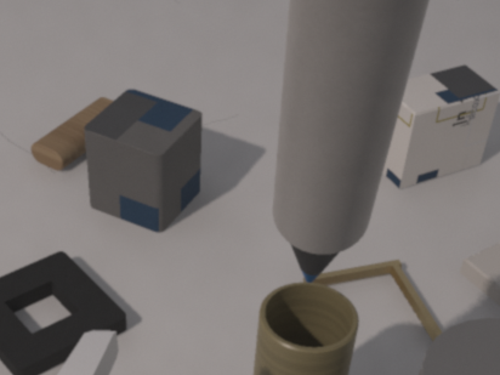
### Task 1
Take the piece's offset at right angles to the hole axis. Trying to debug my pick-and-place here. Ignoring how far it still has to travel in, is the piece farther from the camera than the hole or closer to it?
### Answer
Closer

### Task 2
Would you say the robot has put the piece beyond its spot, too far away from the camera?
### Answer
No

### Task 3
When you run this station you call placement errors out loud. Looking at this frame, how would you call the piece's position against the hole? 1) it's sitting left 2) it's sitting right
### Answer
1

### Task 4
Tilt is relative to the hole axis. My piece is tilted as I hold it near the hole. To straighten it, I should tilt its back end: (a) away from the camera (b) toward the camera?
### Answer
a

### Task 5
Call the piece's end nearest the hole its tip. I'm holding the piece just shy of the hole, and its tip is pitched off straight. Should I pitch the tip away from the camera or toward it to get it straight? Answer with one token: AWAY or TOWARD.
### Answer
TOWARD
